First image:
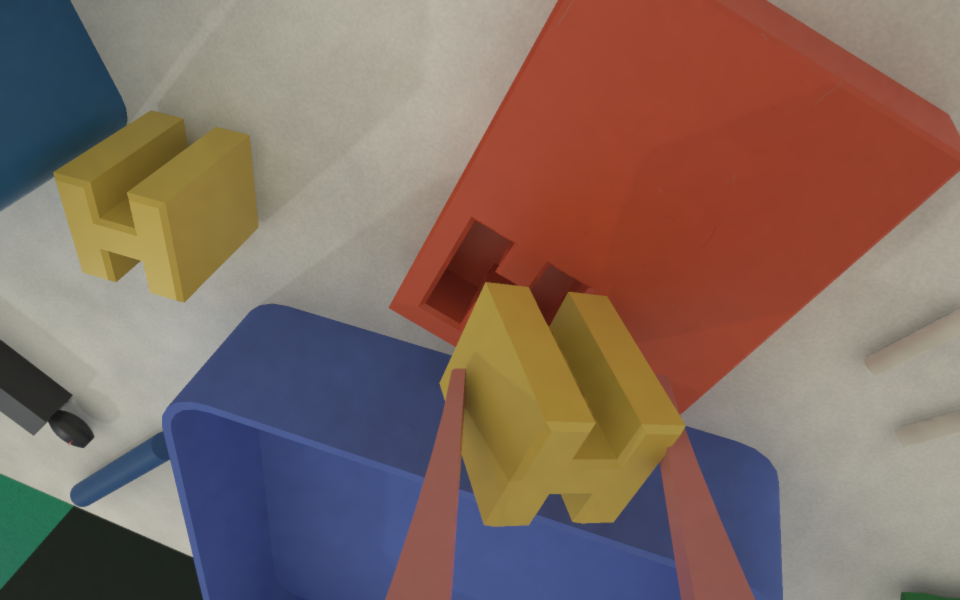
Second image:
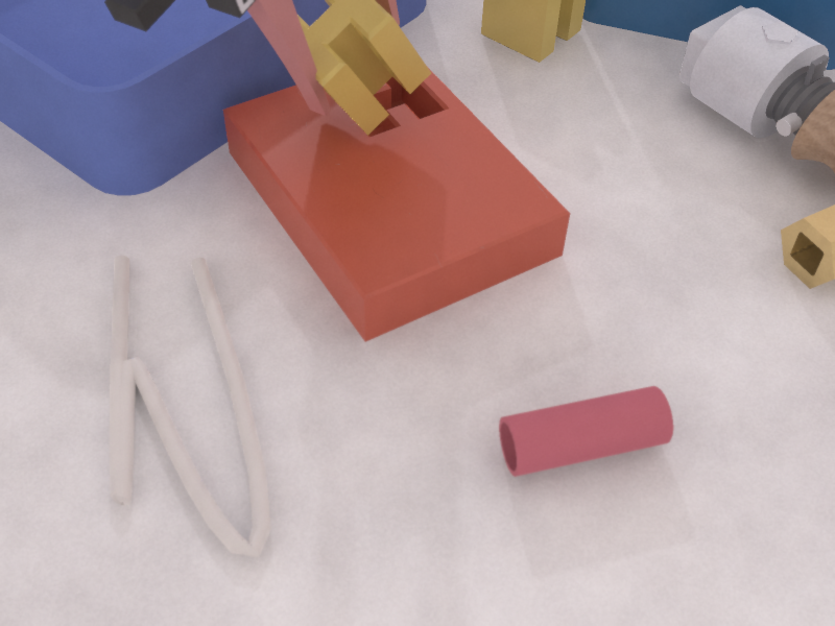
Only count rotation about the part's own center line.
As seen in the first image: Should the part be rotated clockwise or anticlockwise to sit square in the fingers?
Anticlockwise
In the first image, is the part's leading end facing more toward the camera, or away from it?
Away
